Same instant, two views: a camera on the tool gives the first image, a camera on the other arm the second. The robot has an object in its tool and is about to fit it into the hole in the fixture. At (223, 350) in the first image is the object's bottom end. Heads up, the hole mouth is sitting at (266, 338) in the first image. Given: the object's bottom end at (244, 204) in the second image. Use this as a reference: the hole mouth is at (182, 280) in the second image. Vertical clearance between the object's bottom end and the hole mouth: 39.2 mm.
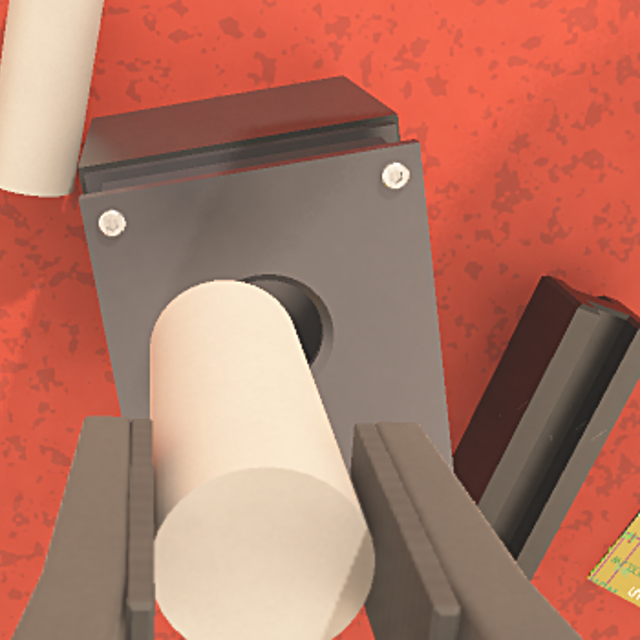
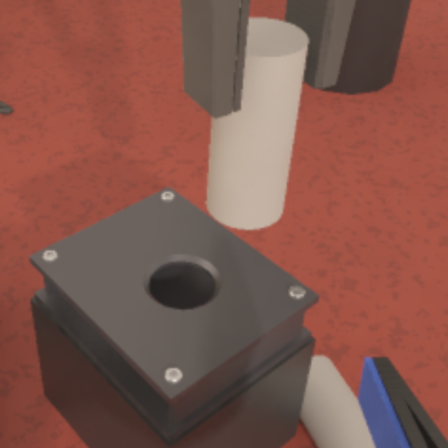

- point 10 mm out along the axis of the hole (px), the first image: (272, 359)
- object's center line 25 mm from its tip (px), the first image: (237, 427)
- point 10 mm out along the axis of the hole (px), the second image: (183, 259)
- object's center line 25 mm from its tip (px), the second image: (252, 134)
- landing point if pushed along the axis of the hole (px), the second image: (235, 295)
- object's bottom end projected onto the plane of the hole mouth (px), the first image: (208, 267)

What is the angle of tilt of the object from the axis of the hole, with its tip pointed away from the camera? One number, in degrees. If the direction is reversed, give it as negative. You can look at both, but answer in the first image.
0

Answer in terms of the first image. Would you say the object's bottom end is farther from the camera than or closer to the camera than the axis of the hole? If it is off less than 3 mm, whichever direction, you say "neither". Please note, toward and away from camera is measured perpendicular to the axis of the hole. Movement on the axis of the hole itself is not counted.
closer

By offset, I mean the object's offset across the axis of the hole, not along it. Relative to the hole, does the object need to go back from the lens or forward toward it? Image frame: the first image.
Back from the lens, 17.3 mm.
